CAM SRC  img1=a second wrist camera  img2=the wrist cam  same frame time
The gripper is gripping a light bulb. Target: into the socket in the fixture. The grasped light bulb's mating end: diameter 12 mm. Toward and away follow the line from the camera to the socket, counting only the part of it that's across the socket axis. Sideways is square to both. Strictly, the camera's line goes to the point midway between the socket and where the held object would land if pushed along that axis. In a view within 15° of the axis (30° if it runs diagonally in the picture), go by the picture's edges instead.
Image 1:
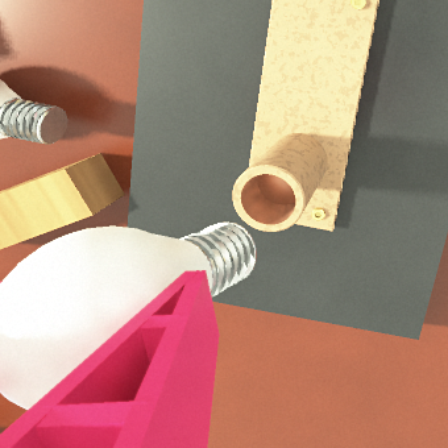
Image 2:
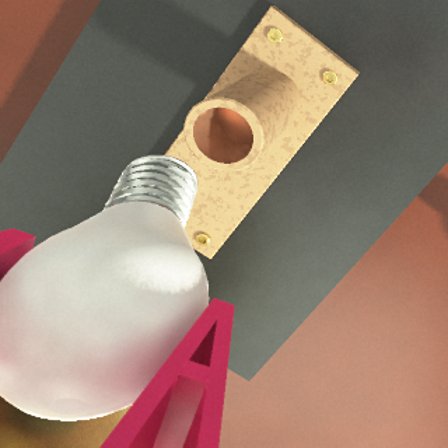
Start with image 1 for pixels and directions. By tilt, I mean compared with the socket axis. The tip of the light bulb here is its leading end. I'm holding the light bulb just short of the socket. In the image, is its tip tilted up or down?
Down
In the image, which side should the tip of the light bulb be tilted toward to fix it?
Left
